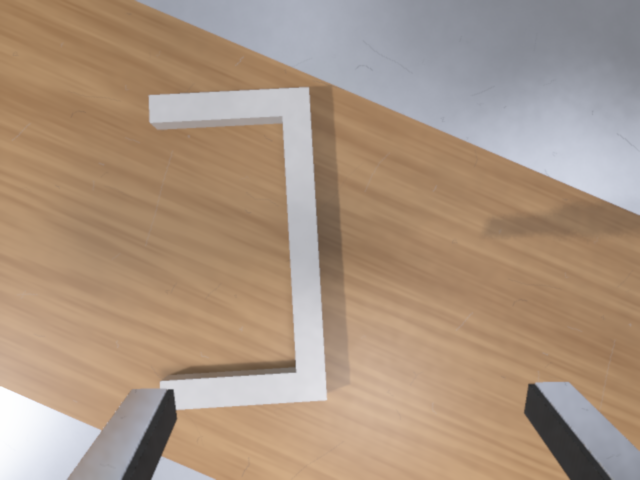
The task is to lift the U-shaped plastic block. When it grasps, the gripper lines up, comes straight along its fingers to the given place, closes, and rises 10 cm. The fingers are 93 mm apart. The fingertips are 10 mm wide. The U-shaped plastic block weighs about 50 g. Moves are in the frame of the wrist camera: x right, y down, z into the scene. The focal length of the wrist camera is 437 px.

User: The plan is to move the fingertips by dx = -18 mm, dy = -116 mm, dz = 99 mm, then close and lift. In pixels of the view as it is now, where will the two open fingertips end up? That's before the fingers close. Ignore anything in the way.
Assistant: (205, 91) and (394, 90)

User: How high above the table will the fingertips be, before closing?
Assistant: 32 mm

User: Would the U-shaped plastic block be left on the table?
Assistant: Yes.
